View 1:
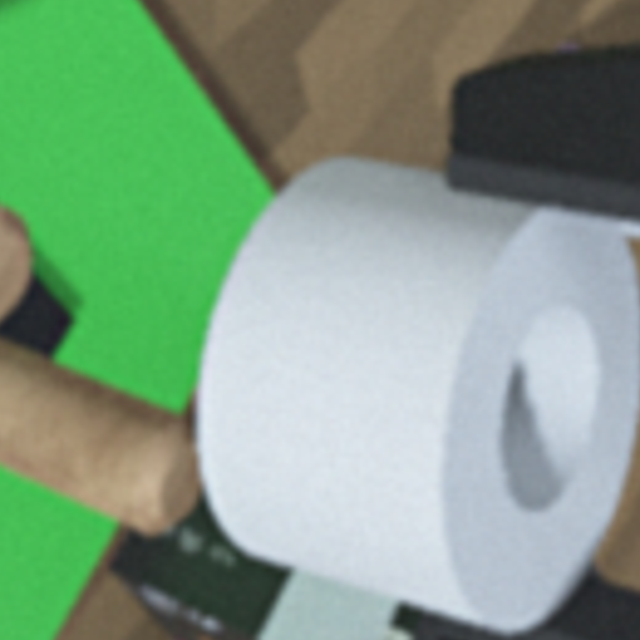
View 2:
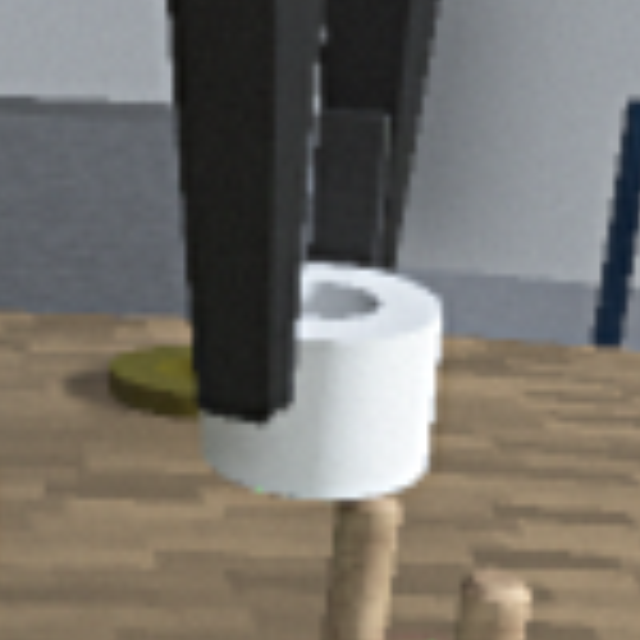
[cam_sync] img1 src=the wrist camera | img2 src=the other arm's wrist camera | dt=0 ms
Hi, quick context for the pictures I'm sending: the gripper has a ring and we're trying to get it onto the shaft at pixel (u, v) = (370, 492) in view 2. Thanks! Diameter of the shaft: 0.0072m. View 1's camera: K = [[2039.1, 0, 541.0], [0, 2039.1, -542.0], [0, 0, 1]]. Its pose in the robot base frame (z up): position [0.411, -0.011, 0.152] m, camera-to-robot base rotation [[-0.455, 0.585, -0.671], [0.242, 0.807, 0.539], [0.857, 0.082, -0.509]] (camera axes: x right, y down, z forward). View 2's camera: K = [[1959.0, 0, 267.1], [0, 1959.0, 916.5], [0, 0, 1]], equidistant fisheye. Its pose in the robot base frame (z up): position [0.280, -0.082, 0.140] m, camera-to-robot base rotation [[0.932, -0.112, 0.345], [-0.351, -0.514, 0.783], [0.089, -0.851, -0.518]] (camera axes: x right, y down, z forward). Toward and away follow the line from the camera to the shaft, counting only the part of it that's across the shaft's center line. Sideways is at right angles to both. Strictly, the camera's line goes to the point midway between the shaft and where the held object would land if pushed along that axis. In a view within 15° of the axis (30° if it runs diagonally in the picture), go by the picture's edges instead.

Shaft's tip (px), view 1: (184, 481)
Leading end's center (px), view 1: (316, 351)
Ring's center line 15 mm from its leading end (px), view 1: (511, 398)
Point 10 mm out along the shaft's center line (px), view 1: (306, 535)
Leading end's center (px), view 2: (313, 453)
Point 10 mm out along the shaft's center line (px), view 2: (380, 408)
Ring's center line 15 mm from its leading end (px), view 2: (322, 324)
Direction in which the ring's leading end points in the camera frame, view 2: [-0.05, 0.79, 0.61]
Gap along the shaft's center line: 6.2 mm
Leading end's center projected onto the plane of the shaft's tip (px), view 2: (307, 507)
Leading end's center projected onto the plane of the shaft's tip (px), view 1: (242, 323)
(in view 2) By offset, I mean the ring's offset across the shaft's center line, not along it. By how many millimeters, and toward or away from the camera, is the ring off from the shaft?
7.5 mm toward the camera.
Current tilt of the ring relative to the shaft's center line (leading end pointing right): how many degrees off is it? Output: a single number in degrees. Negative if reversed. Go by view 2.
2
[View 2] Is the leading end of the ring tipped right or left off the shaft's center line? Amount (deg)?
Right, 2°
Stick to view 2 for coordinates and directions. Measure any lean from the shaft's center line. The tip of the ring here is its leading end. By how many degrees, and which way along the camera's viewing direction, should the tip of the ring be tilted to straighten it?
6° toward the camera
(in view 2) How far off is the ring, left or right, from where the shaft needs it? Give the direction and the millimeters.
6.7 mm left
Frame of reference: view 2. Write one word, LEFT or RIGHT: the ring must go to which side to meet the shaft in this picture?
RIGHT
